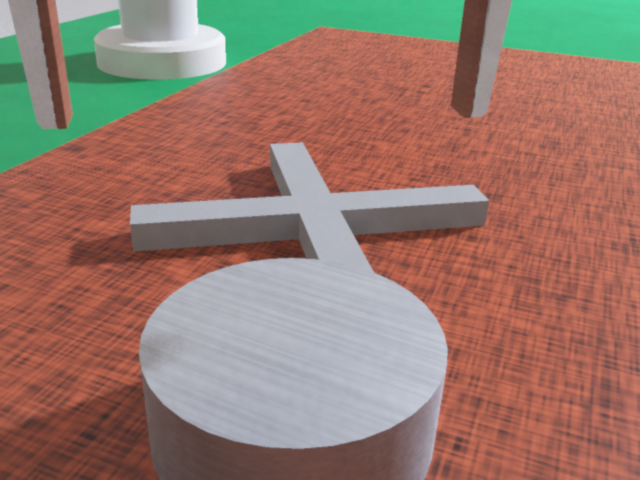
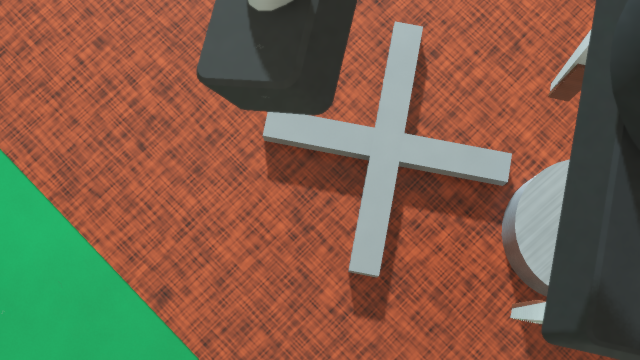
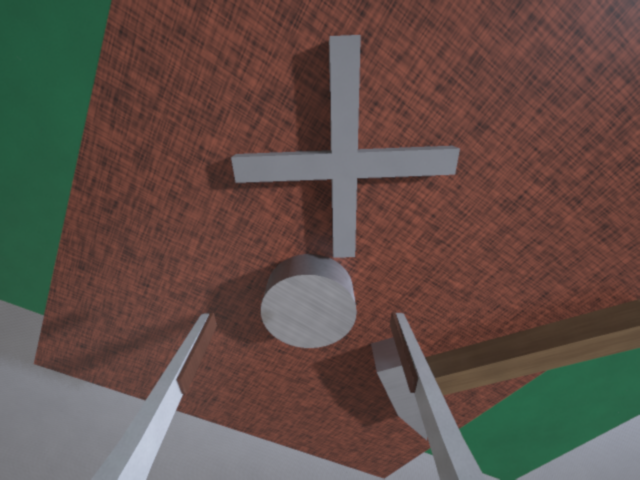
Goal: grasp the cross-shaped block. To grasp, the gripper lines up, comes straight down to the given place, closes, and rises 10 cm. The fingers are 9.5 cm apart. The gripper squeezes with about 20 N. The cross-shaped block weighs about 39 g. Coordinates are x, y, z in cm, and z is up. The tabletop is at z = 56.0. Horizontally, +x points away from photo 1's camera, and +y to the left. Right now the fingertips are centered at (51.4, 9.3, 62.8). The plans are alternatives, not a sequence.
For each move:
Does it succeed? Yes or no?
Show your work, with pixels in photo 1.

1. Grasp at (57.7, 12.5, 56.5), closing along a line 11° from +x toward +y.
Open fingertips: (194, 174) and (202, 294)
Their height above the table: 0.5 cm
Way in: clear.
The fingers overlap it by 0.6 cm from their tips.
Width at the pads: 1.5 cm
Once gripped, the pads press on it head-on.
Weight: about 39 g
Center of mass: (315, 215), 4.5 cm horizontally from the middle of where it's gripped
The pads can hold that.
Answer: Yes

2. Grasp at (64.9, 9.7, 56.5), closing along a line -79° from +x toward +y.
Open fingertips: (179, 159) and (380, 152)
Their height above the table: 0.5 cm
Way in: clear.
The fingers overlap it by 0.6 cm from their tips.
Width at the pads: 1.5 cm
Once gripped, the pads press on it head-on.
Weight: about 39 g
Center of mass: (315, 215), 6.3 cm horizontally from the middle of where it's gripped
The pads can hold that.
Answer: Yes

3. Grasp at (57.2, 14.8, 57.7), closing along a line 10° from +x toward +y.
Open fingertips: (137, 151) and (117, 267)
Their height above the table: 1.7 cm
Way in: clear.
Between the pads: nothing. They close 0.6 cm short of it.
Answer: No

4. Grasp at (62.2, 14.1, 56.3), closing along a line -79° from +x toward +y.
Open fingertips: (63, 185) and (287, 176)
Their height above the table: 0.3 cm
Way in: a finger hits the cross-shaped block at (290, 156).
Answer: No

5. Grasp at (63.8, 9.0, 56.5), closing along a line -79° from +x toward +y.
Open fingertips: (192, 170) and (398, 162)
Their height above the table: 0.5 cm
Way in: clear.
The fingers overlap it by 0.6 cm from their tips.
Width at the pads: 1.5 cm
Once gripped, the pads press on it head-on.
Weight: about 39 g
Center of mass: (315, 215), 5.2 cm horizontally from the middle of where it's gripped
The pads can hold that.
Answer: Yes

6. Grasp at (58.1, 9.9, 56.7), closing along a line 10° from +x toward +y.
Open fingertips: (256, 170) and (284, 286)
Their height above the table: 0.7 cm
Way in: clear.
The fingers overlap it by 0.4 cm from their tips.
Width at the pads: 1.5 cm
Once gripped, the pads press on it head-on.
Weight: about 39 g
Center of mass: (315, 215), 1.8 cm horizontally from the middle of where it's gripped
The pads can hold that.
Answer: Yes

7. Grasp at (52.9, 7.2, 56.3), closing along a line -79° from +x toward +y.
Open fingertips: (188, 318) and (485, 294)
Their height above the table: 0.3 cm
Way in: clear.
The fingers overlap it by 0.8 cm from their tips.
Width at the pads: 1.5 cm
Once gripped, the pads press on it head-on.
Weight: about 39 g
Center of mass: (315, 215), 5.8 cm horizontally from the middle of where it's gripped
The pads can hold that.
Answer: Yes
